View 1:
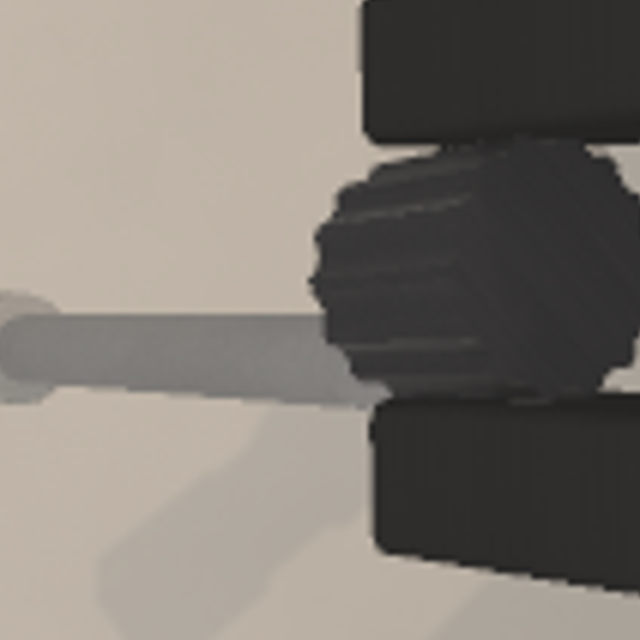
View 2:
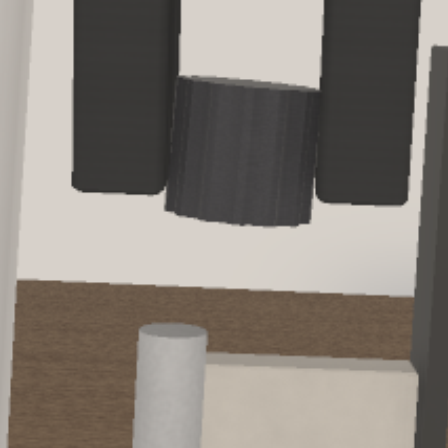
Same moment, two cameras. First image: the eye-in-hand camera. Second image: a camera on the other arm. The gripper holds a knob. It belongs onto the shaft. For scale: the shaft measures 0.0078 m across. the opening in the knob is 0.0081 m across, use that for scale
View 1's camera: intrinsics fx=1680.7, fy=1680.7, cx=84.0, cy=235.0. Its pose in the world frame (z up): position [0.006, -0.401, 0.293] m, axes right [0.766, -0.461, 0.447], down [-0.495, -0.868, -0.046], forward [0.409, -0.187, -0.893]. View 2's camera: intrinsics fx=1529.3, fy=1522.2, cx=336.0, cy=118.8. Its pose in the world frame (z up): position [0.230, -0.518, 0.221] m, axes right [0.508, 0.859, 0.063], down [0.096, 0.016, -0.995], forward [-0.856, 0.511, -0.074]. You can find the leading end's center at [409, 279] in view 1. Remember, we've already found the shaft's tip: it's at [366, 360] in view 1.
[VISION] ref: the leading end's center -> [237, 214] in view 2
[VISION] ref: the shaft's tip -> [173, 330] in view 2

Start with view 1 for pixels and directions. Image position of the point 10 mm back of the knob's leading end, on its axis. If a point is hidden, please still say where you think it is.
[501, 270]

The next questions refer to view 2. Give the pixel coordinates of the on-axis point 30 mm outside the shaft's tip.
[187, 68]

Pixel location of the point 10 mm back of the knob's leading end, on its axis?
[245, 130]

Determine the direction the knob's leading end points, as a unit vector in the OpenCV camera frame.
[-0.10, 0.99, 0.07]

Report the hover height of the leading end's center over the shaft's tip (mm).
13.0

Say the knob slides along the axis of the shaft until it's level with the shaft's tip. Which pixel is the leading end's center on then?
[231, 323]

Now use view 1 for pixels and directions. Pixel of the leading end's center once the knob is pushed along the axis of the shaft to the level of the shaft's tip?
[307, 283]

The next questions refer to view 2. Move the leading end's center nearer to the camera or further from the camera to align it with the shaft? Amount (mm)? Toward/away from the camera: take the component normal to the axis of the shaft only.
5.0 mm nearer

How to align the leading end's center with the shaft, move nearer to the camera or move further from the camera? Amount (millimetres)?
5.0 mm nearer

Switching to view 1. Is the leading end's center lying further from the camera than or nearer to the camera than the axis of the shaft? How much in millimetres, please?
5.6 mm nearer

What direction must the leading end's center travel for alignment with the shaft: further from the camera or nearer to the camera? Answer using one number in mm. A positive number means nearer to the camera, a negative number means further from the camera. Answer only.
-5.6

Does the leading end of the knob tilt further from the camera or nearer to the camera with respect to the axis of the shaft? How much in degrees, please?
0 degrees
